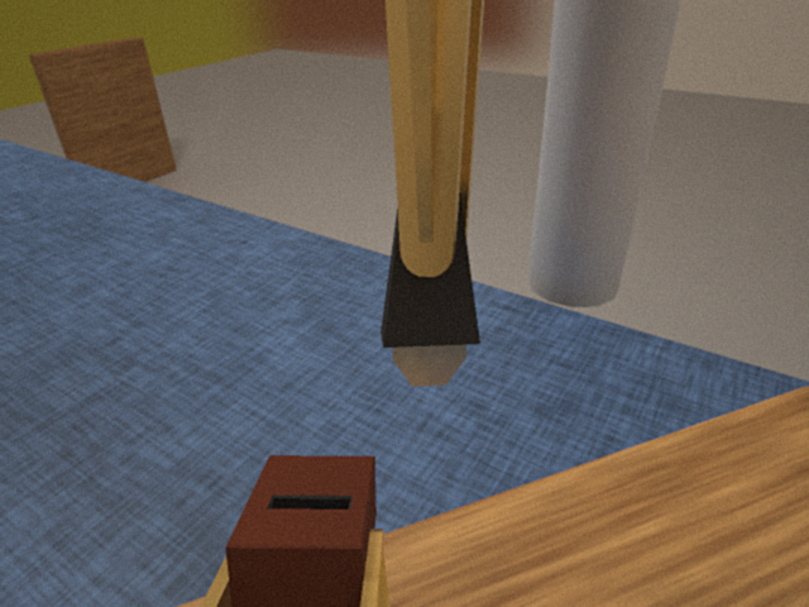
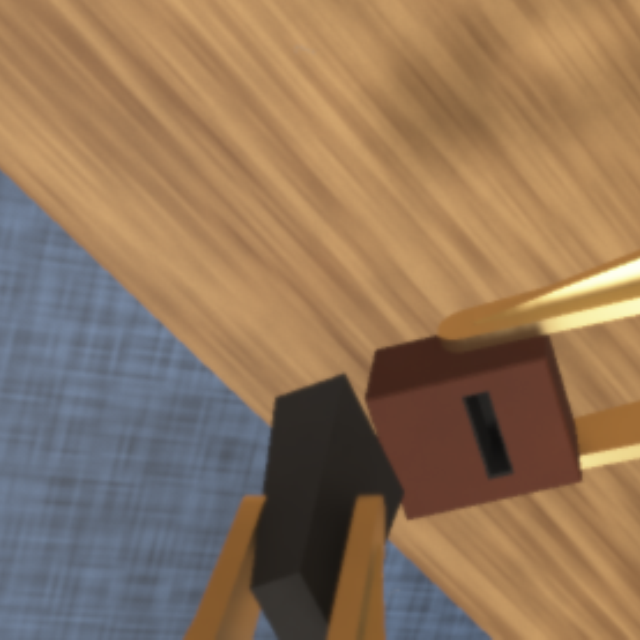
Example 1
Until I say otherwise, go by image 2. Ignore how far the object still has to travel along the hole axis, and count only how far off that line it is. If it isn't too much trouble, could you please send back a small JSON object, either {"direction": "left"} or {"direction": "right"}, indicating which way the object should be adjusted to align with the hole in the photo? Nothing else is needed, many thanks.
{"direction": "right"}

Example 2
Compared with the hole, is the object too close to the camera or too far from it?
Too close

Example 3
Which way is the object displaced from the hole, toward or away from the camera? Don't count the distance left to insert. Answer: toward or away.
toward

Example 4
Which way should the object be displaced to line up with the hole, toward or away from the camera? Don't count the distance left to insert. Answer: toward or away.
away

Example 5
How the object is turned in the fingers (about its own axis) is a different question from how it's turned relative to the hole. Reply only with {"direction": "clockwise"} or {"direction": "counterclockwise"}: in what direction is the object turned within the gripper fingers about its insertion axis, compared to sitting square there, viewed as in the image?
{"direction": "counterclockwise"}

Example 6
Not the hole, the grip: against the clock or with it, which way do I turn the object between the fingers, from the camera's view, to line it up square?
with

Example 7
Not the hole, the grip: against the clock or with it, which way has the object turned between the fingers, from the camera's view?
against

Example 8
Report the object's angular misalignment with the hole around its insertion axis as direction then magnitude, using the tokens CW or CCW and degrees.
CCW 6.5

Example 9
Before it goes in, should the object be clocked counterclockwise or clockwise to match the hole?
clockwise
